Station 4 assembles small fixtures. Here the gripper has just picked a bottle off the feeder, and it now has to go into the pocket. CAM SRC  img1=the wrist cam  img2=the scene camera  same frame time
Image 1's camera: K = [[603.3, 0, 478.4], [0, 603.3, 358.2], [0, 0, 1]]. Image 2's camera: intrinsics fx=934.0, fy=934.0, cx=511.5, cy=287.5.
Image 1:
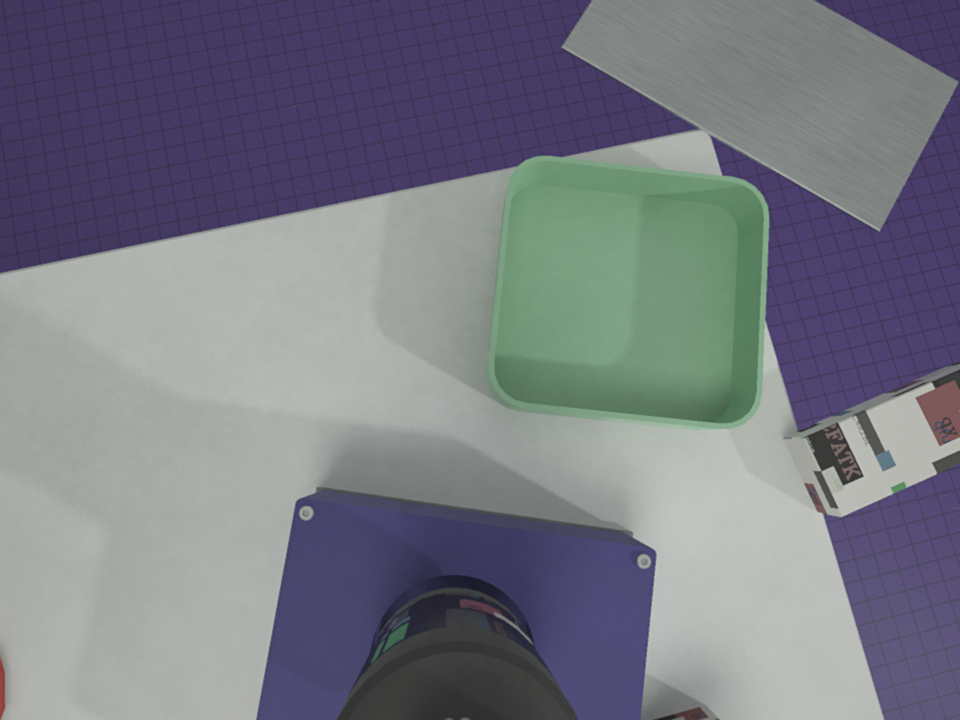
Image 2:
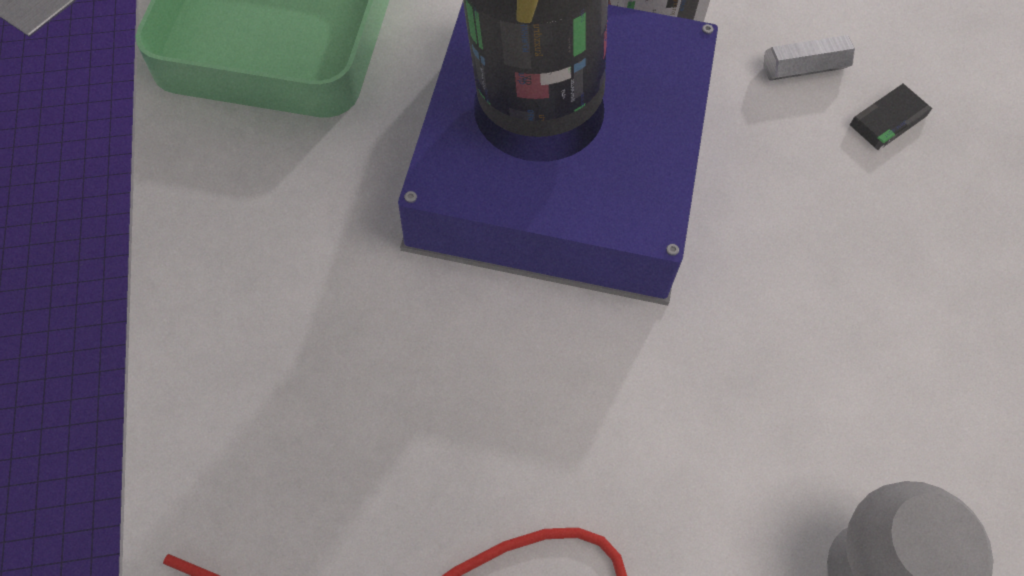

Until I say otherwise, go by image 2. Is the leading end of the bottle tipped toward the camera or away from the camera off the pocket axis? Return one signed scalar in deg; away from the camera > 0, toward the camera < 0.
-1
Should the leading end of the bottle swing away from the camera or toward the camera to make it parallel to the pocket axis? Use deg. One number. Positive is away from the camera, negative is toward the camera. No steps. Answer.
1
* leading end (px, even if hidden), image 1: (452, 676)
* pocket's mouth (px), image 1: (453, 661)
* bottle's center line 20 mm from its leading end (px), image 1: (453, 692)
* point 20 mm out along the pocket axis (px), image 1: (452, 681)
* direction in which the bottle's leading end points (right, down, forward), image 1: [-0.05, 0.23, 0.97]
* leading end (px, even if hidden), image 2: (540, 88)
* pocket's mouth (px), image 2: (539, 107)
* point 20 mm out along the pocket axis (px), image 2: (541, 81)
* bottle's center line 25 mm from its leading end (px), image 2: (538, 52)
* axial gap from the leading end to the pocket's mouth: 15.0 mm
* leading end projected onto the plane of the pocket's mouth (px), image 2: (539, 107)
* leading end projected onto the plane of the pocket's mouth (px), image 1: (453, 661)
